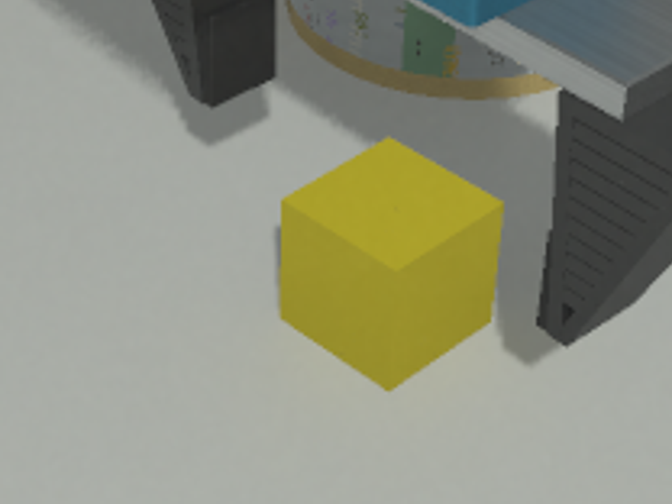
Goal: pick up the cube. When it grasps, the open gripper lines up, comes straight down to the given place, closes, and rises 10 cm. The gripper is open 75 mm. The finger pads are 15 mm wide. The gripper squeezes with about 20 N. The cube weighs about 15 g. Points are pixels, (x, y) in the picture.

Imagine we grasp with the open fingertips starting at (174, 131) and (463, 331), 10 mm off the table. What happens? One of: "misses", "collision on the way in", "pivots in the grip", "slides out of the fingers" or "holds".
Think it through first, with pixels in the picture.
Way in: clear.
The fingers overlap it by 16 mm from their tips.
Width at the pads: 25 mm
Once gripped, the pads press on it head-on.
Weight: about 15 g
Center of mass: (388, 262), 1 mm horizontally from the middle of where it's gripped
The pads can hold that.
Answer: holds
